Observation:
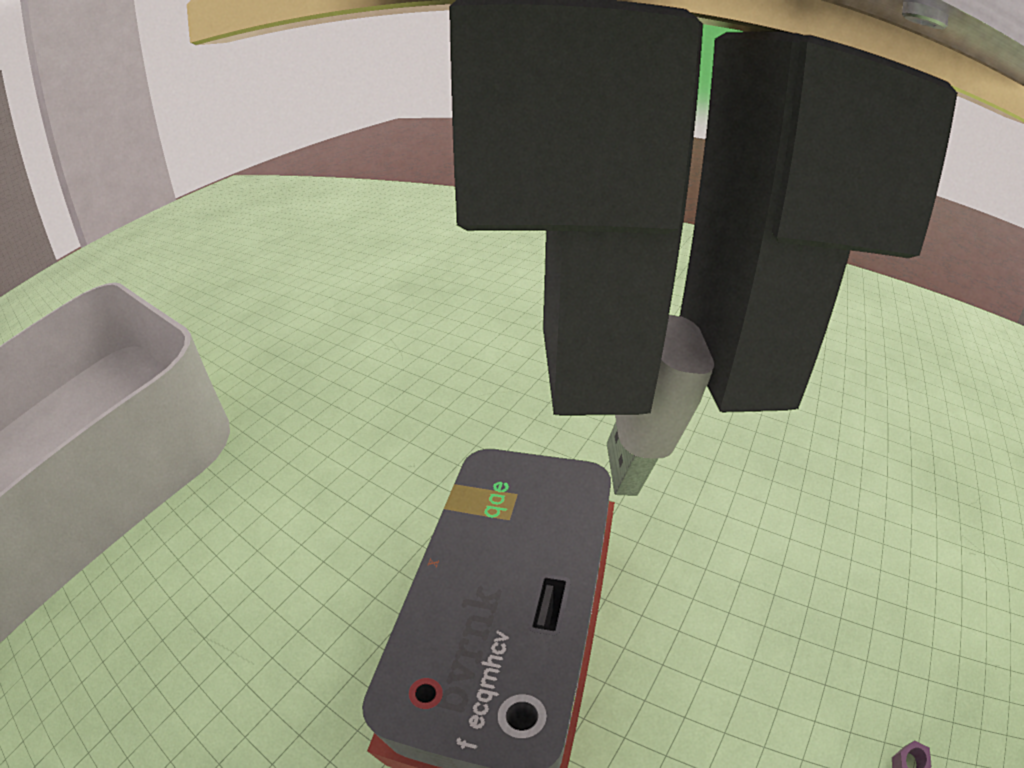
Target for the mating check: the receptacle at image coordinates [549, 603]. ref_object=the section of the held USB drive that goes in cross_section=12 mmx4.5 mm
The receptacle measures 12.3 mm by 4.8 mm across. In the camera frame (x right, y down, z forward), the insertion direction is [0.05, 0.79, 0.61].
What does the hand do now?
Tilt the held USB drive's top 12 degrees left and 5 degrees away from the camera, pivoting on its bottom. Turn it 14 degrees clockwise, as seen from its top. Shift the held USB drive 11 mm left and 14 mm toward the camera. Then guide it straight in.
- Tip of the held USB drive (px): (621, 469)
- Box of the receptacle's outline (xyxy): [531, 577, 566, 631]
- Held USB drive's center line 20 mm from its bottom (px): (658, 392)
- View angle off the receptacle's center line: 28 degrees
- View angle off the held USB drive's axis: 41 degrees
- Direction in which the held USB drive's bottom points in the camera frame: [-0.14, 0.71, 0.69]
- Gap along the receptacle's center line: 27 mm
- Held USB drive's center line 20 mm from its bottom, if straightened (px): (632, 381)
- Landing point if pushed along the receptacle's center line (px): (609, 552)
